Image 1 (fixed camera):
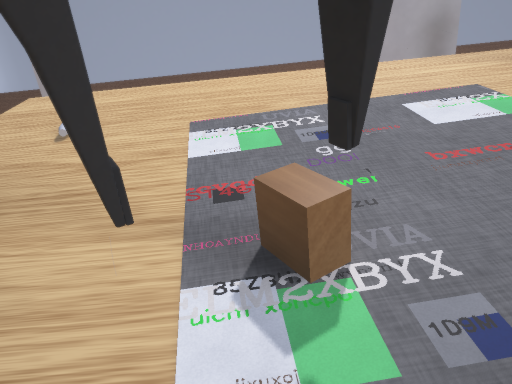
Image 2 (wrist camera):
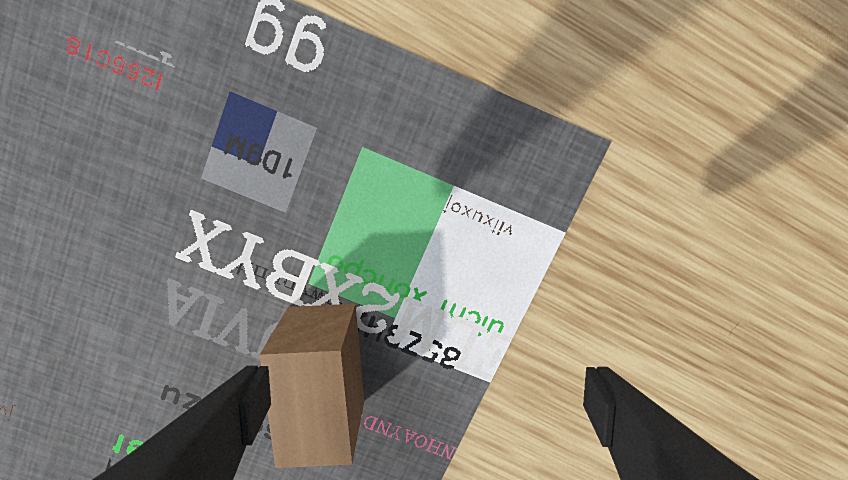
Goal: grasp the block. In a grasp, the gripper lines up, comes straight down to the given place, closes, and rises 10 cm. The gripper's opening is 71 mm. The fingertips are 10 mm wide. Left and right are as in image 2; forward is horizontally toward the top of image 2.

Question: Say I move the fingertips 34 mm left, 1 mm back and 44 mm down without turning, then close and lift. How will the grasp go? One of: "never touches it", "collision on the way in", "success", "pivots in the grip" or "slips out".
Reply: success
